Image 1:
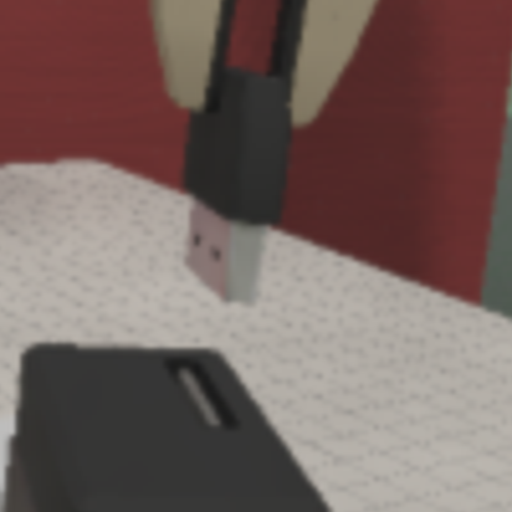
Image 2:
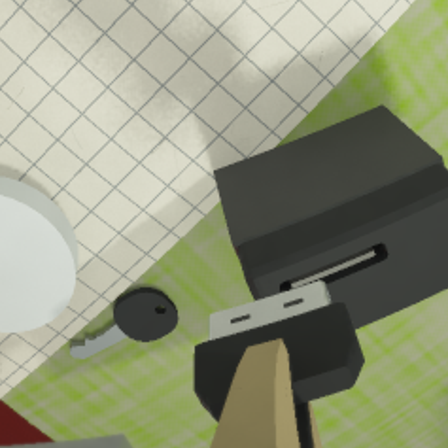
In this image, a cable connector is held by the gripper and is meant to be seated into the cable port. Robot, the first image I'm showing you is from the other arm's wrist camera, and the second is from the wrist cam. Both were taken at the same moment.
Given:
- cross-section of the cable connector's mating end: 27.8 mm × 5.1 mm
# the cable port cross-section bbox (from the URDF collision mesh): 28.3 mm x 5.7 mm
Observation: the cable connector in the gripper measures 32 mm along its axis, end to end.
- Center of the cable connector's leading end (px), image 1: (219, 284)
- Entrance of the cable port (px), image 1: (200, 392)
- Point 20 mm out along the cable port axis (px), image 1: (215, 253)
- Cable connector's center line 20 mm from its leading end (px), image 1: (234, 150)
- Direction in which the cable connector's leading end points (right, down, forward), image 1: [-0.12, 0.99, 0.06]
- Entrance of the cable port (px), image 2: (334, 271)
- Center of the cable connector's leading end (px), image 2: (268, 305)
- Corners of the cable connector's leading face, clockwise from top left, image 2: (207, 314), (323, 278), (329, 295), (215, 329)
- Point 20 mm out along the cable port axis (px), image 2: (358, 317)
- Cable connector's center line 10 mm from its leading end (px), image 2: (272, 331)
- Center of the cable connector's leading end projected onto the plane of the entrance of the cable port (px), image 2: (260, 281)
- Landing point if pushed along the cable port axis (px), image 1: (211, 352)

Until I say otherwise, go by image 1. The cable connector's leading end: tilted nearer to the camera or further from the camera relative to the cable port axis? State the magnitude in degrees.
Nearer, 6°

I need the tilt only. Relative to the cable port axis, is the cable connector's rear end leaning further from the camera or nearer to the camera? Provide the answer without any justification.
Further

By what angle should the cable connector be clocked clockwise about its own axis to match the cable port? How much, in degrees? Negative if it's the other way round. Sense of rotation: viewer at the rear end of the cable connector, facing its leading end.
0

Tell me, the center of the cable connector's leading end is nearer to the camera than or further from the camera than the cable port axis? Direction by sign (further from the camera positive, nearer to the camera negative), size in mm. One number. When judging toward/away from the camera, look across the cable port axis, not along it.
18

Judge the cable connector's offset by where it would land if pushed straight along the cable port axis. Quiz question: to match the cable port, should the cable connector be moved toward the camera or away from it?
Toward it

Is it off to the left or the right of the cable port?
right

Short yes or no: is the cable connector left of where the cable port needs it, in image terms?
No
